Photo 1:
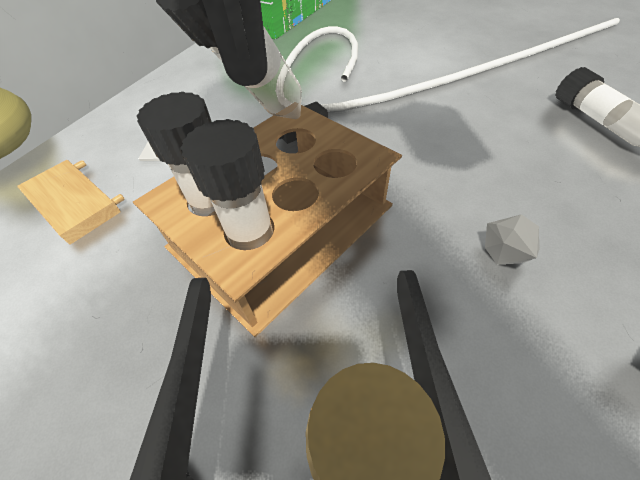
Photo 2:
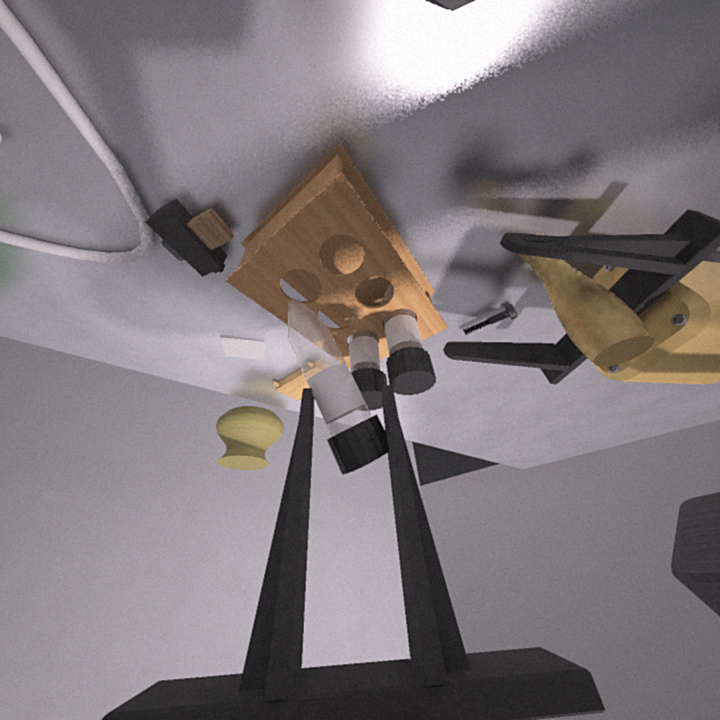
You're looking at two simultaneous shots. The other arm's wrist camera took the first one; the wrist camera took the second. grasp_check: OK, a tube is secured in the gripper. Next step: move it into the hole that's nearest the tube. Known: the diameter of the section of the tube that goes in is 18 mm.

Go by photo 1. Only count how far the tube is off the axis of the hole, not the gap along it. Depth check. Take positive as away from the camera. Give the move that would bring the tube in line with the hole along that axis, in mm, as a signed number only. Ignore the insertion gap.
-2.4

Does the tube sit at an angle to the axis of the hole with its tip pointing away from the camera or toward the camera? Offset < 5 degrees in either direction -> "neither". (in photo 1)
away

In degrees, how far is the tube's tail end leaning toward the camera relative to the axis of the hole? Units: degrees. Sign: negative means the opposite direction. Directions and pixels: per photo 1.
26.4

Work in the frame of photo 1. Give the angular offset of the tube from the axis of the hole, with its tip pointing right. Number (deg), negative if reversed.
18.5

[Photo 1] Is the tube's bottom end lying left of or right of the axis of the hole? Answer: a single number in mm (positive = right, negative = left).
1.7
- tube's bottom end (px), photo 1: (296, 114)
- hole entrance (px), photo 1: (295, 140)
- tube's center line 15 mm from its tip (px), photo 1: (283, 97)
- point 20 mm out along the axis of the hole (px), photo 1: (291, 103)
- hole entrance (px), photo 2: (301, 287)
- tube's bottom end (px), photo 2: (293, 301)
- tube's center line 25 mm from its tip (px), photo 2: (315, 348)
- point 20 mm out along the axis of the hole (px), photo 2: (297, 315)
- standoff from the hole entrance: 12.5 mm
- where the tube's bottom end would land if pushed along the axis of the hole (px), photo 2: (295, 284)
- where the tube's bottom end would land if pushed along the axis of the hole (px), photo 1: (298, 137)

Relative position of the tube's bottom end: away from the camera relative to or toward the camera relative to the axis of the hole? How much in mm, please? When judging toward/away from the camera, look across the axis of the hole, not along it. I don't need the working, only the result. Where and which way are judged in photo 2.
toward, 1.1 mm

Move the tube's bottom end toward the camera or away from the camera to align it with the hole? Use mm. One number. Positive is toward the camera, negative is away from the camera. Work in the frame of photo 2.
-1.1
